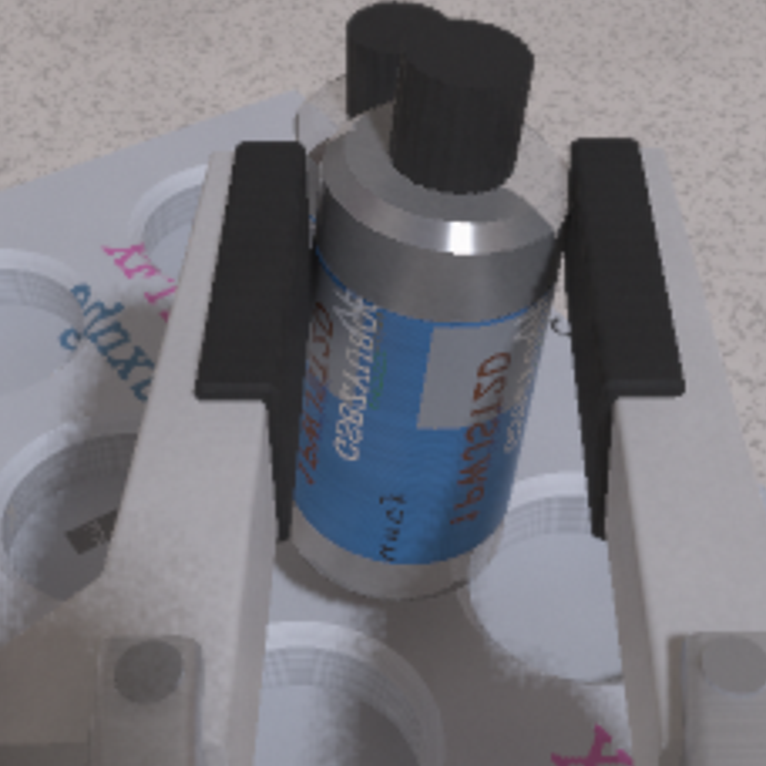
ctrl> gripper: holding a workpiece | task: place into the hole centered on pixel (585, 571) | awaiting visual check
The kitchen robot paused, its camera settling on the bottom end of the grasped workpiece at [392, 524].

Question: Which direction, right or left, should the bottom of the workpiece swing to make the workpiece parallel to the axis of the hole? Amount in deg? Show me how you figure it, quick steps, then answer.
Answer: Bottom at [392, 524]
50 mm back along its center line: [448, 175]
If it were straight, that would be at [404, 173]
The difference has a component of 43.4 px right
At about 10.13 px/mm, that's 43.4 / 10.13 = 4.3 mm
Its rear end leans asin(4.3 / 50) = 5° that way, so its bottom points left
So: right, 5°
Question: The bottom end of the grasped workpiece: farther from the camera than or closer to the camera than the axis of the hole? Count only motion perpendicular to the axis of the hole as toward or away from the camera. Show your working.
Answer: Bottom at [392, 524], hole at [585, 571]
Gap along the axis ≈ 9.2 mm
Pushed straight in, it lands at [390, 577]
Its miss has a component of 26.6 px closer to the camera
Scale that way ≈ 6.61 px/mm
Offset = 26.6 / 6.61 = 4.0 mm
So: closer
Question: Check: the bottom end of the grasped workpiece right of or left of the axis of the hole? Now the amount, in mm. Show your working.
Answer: Bottom at [392, 524], hole at [585, 571]
Gap along the axis ≈ 9.2 mm
Pushed straight in, it lands at [390, 577]
Its miss has a component of 194.3 px left
Scale that way ≈ 8.39 px/mm
Offset = 194.3 / 8.39 = 23.2 mm
So: left, 23.2 mm
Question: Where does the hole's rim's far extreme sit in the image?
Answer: [587, 484]
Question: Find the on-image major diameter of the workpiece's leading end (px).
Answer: 182 px
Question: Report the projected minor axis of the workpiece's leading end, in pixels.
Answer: 138 px
